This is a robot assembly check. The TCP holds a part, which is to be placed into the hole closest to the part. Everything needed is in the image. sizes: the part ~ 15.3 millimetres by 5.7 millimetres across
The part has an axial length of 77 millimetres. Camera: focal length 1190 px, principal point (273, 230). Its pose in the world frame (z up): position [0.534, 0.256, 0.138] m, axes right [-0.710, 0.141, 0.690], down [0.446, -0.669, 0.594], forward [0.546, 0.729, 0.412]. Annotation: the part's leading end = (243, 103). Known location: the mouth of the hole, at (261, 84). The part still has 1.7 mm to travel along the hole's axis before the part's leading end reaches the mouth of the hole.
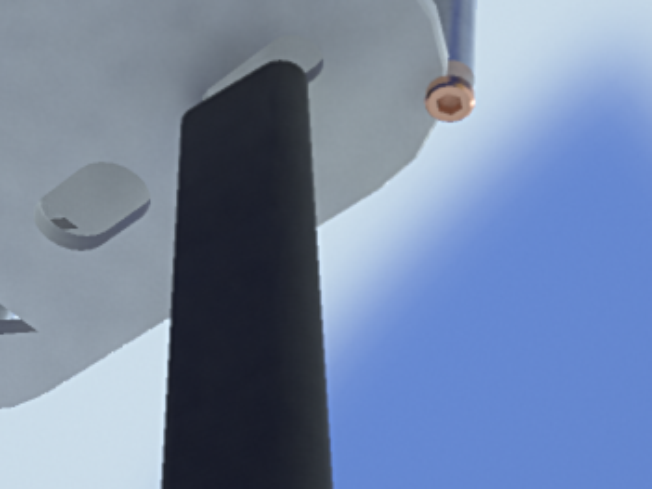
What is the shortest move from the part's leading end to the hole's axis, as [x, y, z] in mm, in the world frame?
[-2.2, 0.0, 0.1]
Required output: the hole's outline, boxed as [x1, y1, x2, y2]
[201, 35, 323, 129]
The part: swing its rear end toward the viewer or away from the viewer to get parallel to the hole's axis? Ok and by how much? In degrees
1° toward
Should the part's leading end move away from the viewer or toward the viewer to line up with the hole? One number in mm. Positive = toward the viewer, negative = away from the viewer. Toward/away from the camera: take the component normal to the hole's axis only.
1.8
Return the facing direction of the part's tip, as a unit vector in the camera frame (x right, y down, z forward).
[-0.02, -0.71, 0.70]
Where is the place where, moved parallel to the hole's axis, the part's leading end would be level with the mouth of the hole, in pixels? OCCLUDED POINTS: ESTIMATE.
(245, 94)
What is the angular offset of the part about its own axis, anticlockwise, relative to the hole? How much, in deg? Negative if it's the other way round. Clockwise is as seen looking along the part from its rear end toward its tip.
-8
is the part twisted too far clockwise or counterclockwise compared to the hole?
clockwise
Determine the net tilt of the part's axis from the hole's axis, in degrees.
10
